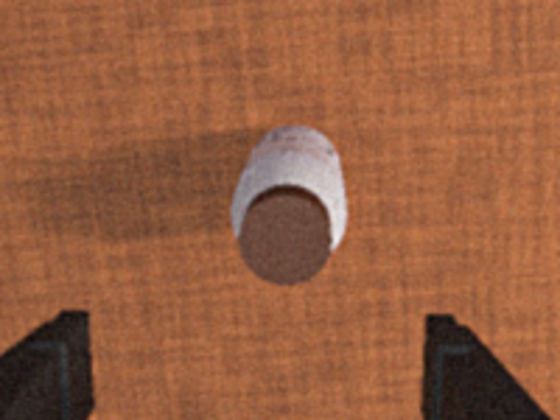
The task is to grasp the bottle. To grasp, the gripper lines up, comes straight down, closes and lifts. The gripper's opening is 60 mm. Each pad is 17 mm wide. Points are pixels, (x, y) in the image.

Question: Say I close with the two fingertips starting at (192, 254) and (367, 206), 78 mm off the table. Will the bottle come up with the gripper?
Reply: Yes
